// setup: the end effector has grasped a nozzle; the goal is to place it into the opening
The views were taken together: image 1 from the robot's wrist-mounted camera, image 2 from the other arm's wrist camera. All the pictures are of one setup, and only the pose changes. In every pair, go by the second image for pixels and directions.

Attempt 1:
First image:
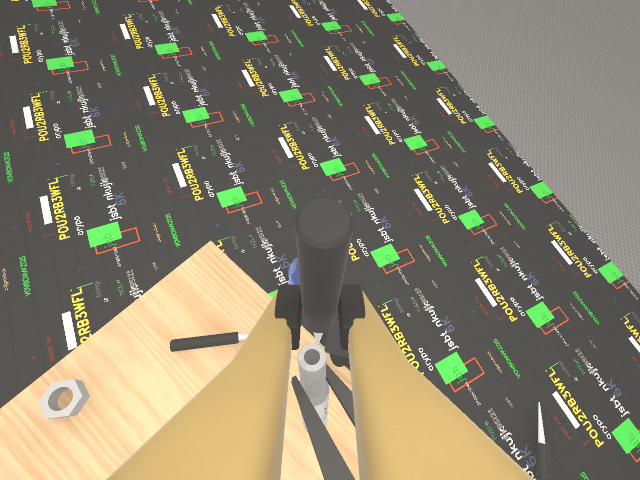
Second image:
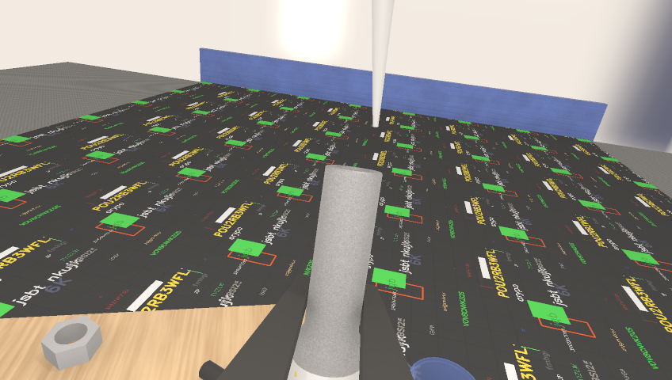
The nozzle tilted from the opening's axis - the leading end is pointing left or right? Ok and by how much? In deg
Right, 5 degrees
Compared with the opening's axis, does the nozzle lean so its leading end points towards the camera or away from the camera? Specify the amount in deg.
Away, 10 degrees
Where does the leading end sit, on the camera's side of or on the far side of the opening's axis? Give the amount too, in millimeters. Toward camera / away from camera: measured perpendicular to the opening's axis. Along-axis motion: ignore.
Far side, 1 mm
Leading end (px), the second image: (375, 126)
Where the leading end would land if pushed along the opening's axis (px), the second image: (368, 170)

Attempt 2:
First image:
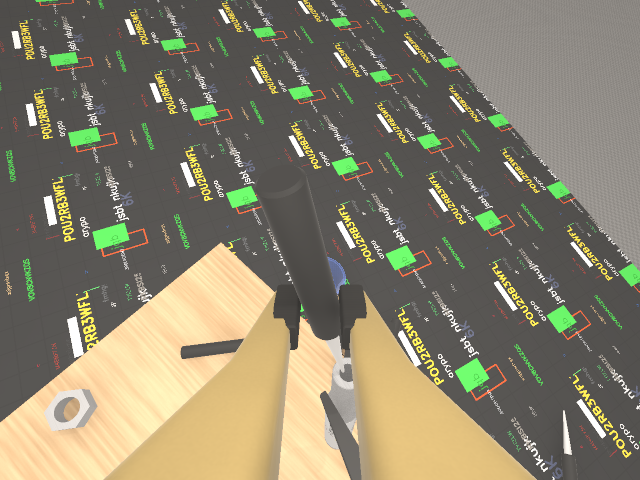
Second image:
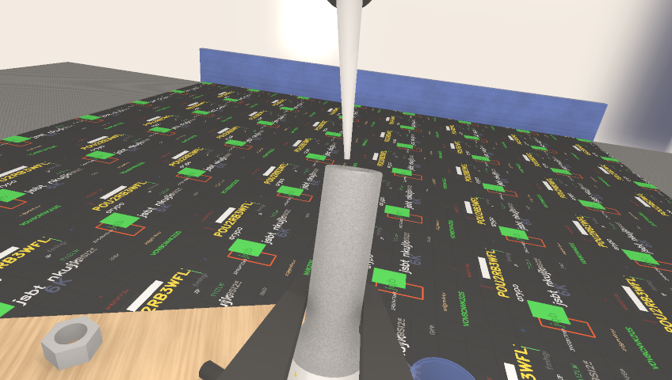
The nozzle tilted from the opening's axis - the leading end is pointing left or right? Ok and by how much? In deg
Right, 7 degrees
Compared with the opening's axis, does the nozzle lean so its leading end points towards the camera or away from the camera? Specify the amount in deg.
Towards, 8 degrees
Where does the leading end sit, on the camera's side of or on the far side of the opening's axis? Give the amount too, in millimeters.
Far side, 1 mm
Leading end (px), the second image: (347, 159)
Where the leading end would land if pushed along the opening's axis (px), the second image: (346, 167)

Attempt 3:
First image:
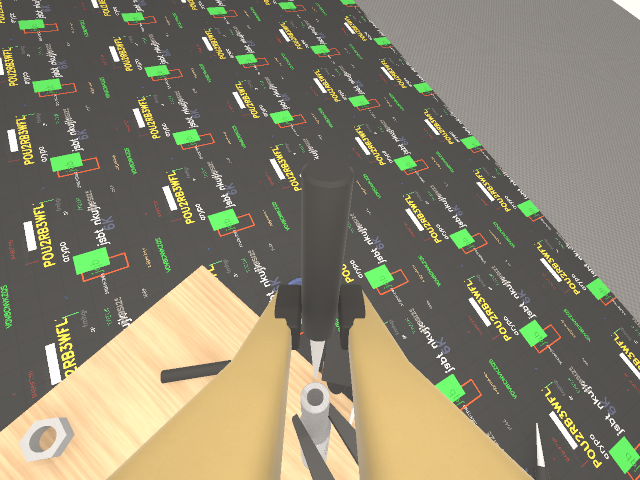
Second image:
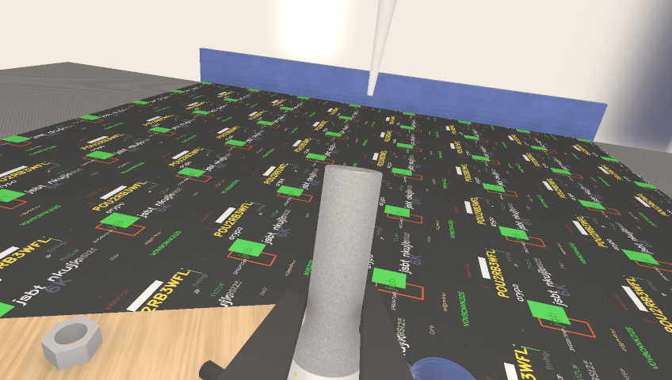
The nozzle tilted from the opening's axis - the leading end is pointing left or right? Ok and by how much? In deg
Left, 2 degrees
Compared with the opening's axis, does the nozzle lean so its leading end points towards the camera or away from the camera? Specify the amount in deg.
Towards, 2 degrees
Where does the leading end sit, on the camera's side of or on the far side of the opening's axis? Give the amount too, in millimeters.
Far side, 2 mm
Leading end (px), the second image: (369, 95)
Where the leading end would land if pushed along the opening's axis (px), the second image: (359, 168)

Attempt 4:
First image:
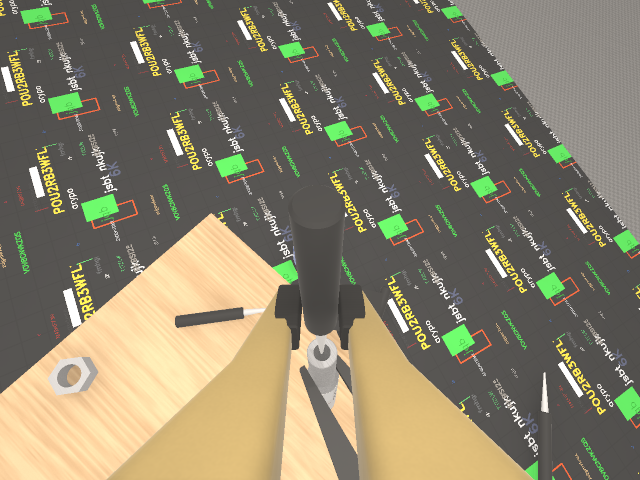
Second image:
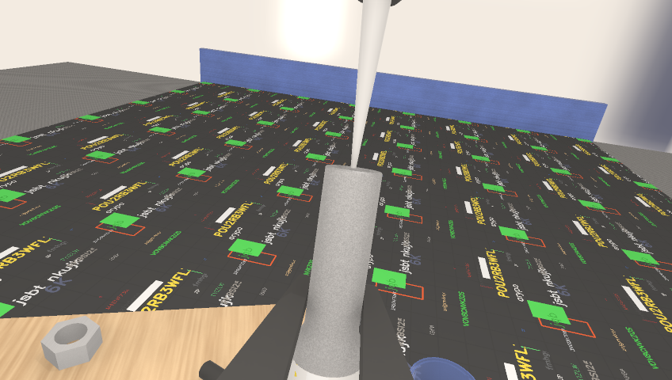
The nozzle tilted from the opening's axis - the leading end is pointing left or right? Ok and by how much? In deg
0 degrees
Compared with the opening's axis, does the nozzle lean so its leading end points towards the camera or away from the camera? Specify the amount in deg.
0 degrees
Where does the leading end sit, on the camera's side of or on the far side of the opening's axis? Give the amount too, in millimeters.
0 mm
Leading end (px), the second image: (353, 168)
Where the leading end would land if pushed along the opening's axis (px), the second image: (353, 168)

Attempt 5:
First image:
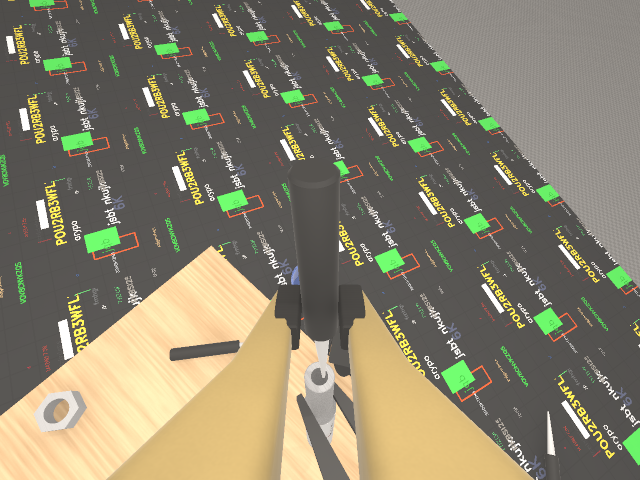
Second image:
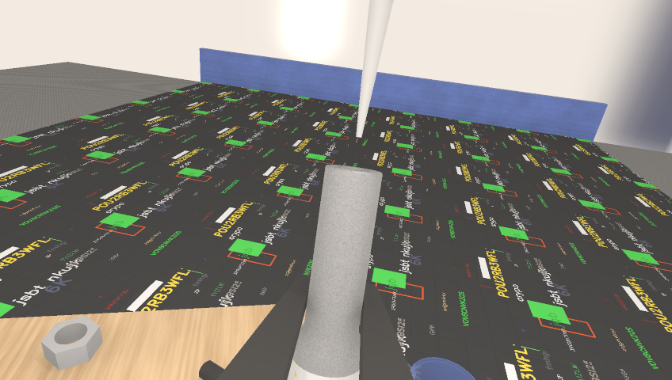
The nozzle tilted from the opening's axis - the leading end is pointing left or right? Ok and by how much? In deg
Left, 1 degree
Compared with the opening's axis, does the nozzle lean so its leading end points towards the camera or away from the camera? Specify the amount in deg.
Towards, 5 degrees
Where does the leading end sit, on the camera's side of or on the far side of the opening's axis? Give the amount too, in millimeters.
Camera's side, 4 mm
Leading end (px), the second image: (358, 137)
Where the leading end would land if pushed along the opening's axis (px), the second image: (354, 169)
